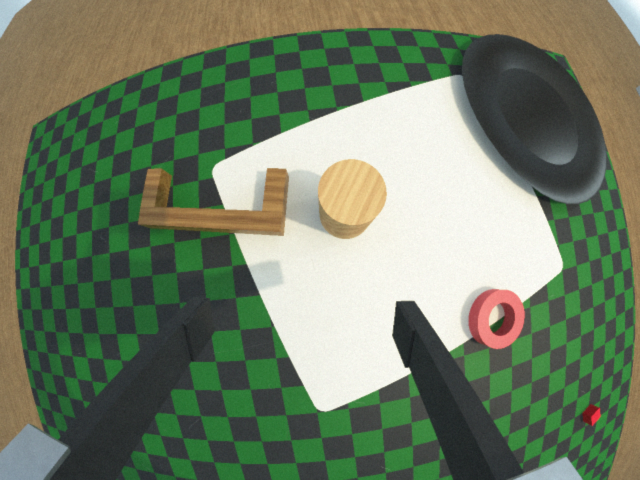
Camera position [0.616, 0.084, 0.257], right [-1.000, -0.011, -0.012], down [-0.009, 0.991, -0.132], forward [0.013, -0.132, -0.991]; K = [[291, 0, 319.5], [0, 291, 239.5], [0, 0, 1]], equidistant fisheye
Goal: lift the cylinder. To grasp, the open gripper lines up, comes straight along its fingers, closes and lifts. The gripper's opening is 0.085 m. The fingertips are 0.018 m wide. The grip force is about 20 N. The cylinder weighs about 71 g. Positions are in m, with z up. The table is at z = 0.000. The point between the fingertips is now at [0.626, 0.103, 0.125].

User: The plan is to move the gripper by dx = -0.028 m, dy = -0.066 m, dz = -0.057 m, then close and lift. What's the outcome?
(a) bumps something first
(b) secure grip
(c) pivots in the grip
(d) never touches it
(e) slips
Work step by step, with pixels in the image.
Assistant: Open fingertips: [287, 207] and [412, 208]
Their height above the table: 0.068 m
Way in: clear.
The fingers overlap it by 0.004 m from their tips.
They meet a corner or a slope.
That's too steep for friction to hold.
Answer: e
